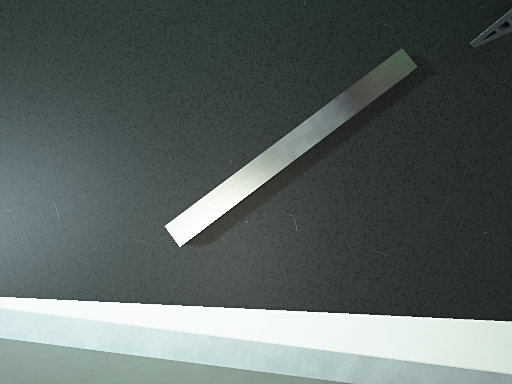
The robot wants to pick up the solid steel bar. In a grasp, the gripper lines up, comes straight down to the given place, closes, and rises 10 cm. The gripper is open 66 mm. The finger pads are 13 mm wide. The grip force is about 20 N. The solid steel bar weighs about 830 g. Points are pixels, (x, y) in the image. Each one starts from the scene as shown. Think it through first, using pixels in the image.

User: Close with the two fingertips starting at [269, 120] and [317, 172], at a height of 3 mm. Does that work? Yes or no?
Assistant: Way in: clear.
The fingers overlap it by 16 mm from their tips.
Width at the pads: 22 mm
Once gripped, the pads press on it about 5° from head-on.
Weight: about 830 g
Center of mass: [292, 147], 2 mm horizontally from the middle of where it's gripped
The pads can hold that.
Answer: Yes

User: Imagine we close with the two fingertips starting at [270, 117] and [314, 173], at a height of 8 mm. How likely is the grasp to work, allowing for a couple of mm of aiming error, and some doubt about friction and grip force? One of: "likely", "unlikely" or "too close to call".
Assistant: Way in: clear.
The fingers overlap it by 10 mm from their tips.
Width at the pads: 22 mm
Once gripped, the pads press on it head-on.
Weight: about 830 g
Center of mass: [292, 147], 1 mm horizontally from the middle of where it's gripped
The pads can hold that.
Answer: likely

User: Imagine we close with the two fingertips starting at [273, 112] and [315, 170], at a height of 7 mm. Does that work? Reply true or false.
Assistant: Way in: clear.
The fingers overlap it by 11 mm from their tips.
Width at the pads: 22 mm
Once gripped, the pads press on it head-on.
Weight: about 830 g
Center of mass: [292, 147], 5 mm horizontally from the middle of where it's gripped
The pads can hold that.
Answer: true
